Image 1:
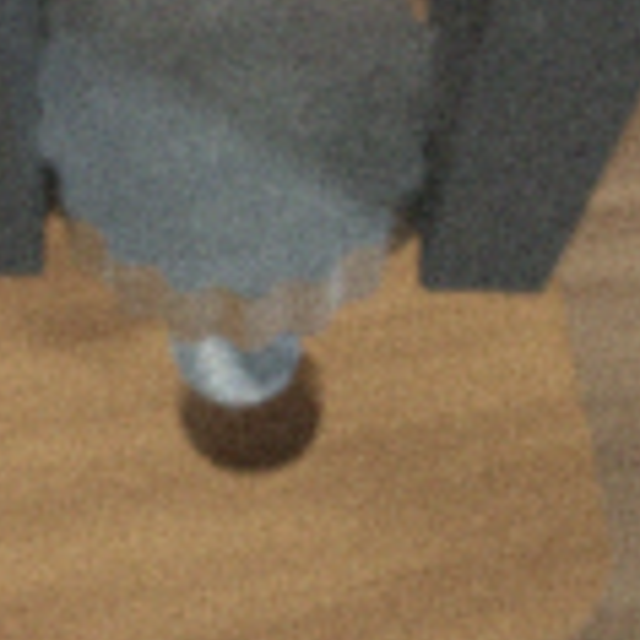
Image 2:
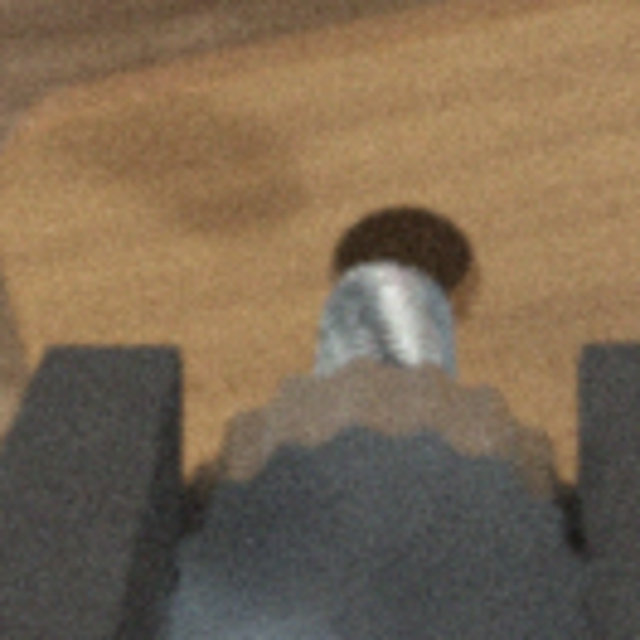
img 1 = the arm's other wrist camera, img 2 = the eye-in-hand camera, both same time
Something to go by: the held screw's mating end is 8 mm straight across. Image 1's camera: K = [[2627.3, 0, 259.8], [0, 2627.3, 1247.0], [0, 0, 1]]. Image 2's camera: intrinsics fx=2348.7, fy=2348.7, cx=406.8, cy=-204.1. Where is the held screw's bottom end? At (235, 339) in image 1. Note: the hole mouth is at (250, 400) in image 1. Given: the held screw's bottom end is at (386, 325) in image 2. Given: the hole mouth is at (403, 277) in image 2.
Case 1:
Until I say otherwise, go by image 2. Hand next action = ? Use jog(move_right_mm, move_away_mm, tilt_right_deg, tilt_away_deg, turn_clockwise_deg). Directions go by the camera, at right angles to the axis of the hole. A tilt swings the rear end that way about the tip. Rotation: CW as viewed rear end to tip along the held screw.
jog(1.1, 0.7, 1, 0, 0)
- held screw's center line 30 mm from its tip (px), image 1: (236, 125)
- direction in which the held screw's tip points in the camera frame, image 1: [-0.01, 0.00, 1.00]
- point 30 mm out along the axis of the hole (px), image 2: (409, 508)
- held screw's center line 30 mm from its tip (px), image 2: (380, 586)
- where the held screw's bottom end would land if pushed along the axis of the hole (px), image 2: (386, 266)
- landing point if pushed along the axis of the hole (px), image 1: (233, 388)
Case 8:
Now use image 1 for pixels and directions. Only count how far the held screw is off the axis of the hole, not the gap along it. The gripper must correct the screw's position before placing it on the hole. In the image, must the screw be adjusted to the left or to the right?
To the right
